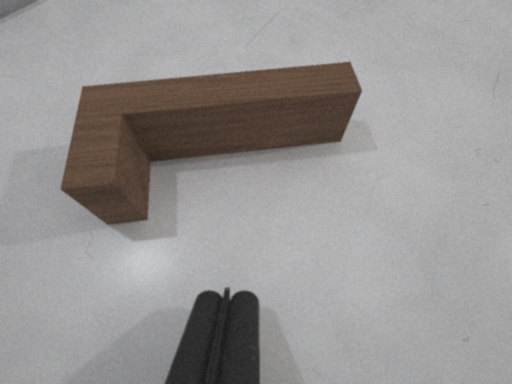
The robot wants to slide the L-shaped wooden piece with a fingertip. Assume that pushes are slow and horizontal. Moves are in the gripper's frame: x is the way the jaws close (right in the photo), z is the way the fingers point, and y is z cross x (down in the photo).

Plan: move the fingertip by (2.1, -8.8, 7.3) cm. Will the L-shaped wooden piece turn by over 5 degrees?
Yes

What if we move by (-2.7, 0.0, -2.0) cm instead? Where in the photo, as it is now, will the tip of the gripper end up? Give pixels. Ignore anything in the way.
(117, 356)
